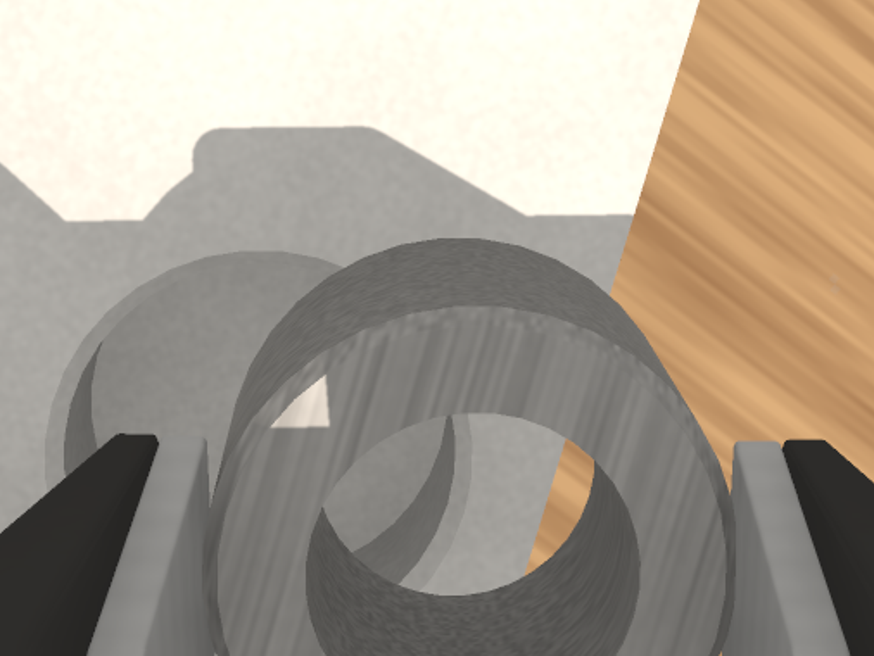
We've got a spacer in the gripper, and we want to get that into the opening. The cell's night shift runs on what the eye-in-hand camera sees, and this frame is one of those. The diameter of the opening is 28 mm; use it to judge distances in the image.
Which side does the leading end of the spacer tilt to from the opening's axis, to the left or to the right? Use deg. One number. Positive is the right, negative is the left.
0
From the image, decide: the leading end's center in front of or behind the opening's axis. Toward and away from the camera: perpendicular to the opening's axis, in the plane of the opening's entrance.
In front
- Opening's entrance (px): [259, 459]
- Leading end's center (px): [455, 460]
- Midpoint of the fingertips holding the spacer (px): [469, 544]
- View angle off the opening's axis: 20°
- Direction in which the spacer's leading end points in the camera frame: [-0.05, -0.09, 0.99]
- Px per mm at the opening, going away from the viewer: 13.7
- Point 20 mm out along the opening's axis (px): [238, 577]
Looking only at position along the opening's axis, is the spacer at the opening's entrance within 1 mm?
No
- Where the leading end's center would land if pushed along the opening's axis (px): [441, 369]
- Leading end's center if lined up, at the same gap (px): [240, 567]
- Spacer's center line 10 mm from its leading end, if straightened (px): [465, 524]
